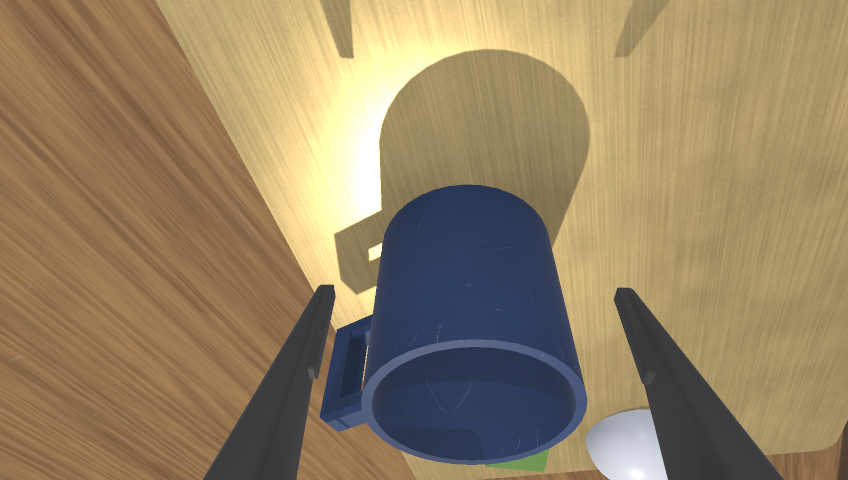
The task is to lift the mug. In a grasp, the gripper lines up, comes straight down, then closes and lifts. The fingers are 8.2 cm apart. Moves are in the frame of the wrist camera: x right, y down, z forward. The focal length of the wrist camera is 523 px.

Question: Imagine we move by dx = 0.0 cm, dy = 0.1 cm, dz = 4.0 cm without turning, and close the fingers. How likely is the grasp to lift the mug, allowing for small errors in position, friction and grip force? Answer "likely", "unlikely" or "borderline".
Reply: likely

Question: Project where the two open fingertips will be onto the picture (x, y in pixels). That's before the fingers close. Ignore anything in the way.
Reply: [352, 283] and [575, 285]

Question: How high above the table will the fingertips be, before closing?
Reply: 3.7 cm
